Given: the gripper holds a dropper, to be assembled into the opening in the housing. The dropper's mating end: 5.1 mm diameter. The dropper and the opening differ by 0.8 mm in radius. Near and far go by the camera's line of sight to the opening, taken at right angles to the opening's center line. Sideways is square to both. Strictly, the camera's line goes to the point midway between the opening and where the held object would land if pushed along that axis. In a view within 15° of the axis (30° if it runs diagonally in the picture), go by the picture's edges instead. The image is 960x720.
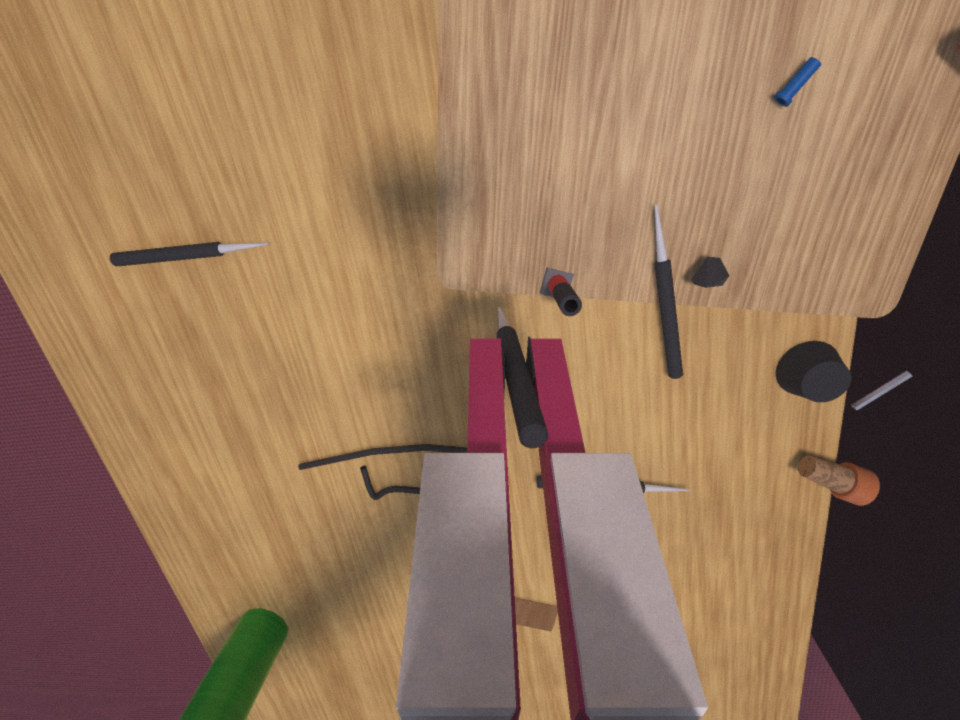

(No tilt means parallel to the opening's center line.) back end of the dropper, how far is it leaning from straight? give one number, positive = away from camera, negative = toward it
+4°

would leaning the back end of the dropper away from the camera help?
no

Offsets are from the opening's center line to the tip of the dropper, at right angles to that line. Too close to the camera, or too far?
Too close.

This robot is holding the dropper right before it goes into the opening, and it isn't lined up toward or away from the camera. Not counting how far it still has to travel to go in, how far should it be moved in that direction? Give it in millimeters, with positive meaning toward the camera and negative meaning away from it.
-16.0 mm

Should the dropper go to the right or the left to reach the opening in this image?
The right
